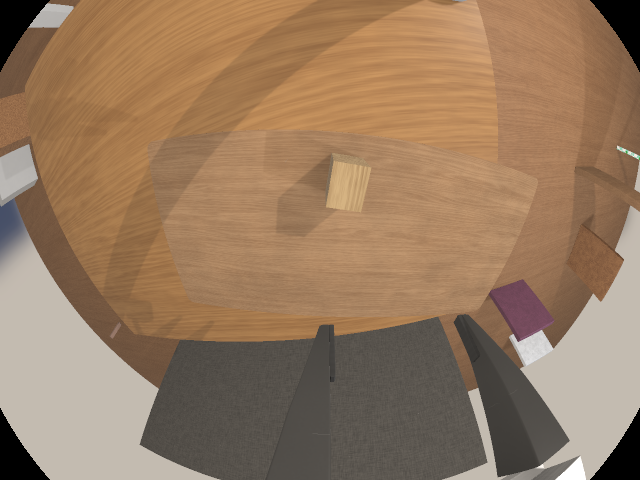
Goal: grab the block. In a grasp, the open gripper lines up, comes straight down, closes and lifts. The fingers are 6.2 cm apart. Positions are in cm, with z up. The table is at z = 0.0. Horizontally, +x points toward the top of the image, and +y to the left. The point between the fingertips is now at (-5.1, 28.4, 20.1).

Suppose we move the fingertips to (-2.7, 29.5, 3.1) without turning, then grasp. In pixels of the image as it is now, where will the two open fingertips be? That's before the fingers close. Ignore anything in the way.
(317, 173) and (375, 175)

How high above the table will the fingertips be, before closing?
3.1 cm

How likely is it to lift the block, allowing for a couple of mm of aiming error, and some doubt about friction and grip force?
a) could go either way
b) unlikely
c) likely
c
